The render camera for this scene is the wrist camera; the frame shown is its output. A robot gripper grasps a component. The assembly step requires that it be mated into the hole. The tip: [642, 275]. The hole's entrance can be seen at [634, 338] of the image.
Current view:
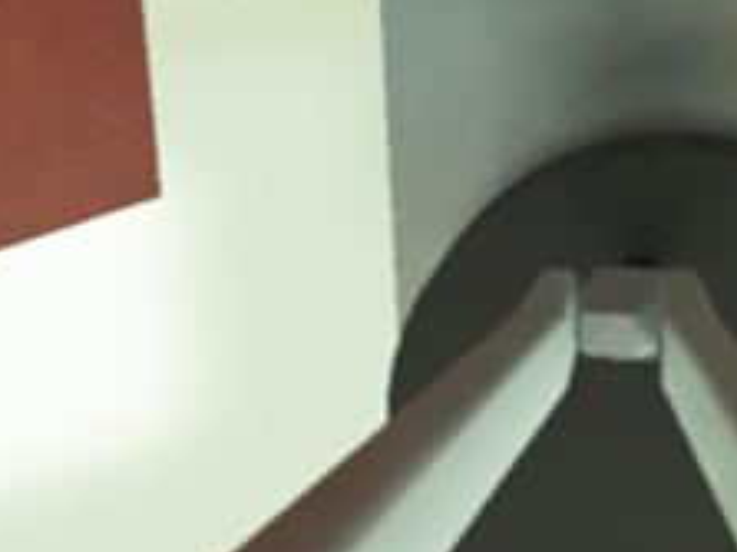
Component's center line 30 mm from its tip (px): [610, 331]
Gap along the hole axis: 4.1 mm
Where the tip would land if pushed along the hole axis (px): [643, 268]
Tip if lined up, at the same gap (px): [633, 348]
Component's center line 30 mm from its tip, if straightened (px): [636, 345]

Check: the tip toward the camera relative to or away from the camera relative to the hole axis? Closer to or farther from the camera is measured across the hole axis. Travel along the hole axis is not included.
Toward

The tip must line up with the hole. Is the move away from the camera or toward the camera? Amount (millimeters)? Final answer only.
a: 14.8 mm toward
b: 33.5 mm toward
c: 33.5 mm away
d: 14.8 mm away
d

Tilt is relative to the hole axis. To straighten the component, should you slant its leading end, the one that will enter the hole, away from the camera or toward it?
toward

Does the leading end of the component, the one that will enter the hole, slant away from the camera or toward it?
away

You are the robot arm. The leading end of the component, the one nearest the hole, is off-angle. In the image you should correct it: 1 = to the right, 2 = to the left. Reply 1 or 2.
2

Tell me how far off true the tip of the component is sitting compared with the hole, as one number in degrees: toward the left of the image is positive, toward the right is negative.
-8°
